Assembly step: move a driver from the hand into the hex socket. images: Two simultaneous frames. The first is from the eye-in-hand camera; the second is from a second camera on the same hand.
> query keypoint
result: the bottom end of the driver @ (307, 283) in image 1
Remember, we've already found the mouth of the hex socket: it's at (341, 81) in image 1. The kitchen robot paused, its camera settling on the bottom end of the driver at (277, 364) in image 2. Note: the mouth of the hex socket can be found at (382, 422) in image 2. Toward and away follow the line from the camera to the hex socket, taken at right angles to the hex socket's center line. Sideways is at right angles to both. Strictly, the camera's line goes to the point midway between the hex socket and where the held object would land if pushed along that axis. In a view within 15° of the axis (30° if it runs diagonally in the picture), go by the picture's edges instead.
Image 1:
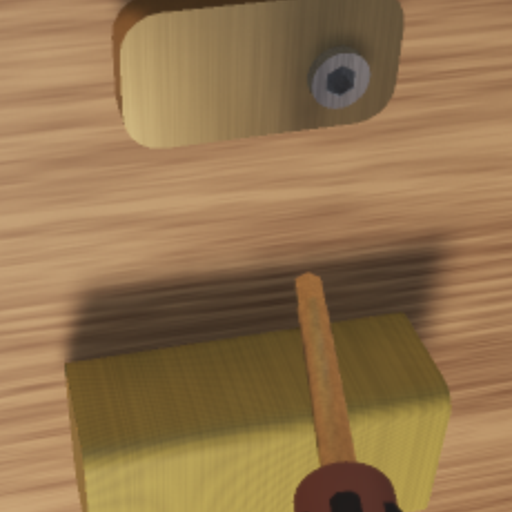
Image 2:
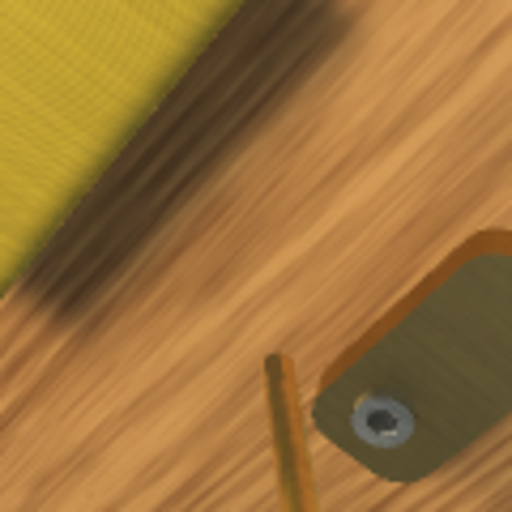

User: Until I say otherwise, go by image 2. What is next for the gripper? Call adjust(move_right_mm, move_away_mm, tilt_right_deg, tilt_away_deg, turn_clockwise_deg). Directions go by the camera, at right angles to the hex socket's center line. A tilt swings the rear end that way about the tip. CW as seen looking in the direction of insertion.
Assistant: adjust(21.1, 26.3, -14, 8, 2)
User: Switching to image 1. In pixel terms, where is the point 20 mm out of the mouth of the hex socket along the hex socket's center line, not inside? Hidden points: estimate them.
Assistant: (377, 131)
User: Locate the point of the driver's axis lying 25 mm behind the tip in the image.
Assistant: (319, 354)
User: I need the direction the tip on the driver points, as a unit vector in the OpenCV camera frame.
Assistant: [0.02, -0.52, 0.86]
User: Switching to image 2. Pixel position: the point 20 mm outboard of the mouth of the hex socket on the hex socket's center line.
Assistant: (369, 490)
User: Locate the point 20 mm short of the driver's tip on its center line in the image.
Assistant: (287, 431)
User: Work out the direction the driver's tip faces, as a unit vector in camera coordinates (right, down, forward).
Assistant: [0.02, -0.52, 0.86]
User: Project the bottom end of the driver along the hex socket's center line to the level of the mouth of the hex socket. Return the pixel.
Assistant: (300, 289)
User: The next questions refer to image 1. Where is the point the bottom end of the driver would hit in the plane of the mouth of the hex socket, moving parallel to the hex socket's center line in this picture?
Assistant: (273, 216)
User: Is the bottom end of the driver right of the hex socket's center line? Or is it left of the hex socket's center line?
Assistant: left
